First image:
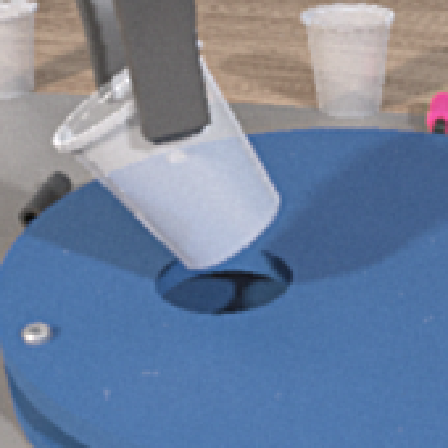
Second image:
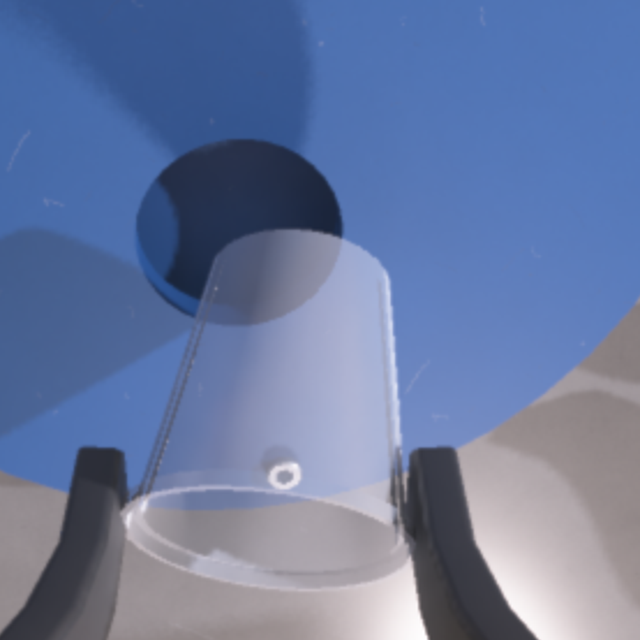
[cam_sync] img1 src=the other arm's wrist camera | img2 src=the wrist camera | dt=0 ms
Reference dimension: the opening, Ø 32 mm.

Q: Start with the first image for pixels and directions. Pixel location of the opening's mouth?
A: (223, 278)

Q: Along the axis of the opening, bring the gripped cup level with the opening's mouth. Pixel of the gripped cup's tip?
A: (236, 292)

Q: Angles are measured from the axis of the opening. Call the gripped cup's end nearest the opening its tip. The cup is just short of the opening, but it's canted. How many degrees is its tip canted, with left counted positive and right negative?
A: -31.2°

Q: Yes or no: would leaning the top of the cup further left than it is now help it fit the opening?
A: no

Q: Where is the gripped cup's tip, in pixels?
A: (232, 229)

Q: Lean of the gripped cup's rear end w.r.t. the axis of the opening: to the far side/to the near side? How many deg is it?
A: Far side, 2.5°

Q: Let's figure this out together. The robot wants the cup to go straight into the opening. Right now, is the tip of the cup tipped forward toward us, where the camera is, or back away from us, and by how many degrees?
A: Forward toward us, 2.5 degrees.

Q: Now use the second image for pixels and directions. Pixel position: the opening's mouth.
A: (239, 236)

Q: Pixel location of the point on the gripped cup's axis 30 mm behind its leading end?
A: (276, 476)

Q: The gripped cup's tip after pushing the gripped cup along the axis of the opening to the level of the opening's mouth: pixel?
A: (288, 232)

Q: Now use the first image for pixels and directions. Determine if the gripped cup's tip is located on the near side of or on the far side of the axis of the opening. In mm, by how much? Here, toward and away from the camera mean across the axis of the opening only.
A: Near side, 7.1 mm

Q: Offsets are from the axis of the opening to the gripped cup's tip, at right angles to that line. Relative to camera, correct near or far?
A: Far

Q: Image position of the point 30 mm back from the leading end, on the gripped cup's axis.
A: (150, 122)

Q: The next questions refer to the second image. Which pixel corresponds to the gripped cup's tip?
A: (300, 281)

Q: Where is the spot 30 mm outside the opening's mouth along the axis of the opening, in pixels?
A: (254, 336)

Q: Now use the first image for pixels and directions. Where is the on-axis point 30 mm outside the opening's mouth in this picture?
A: (215, 159)
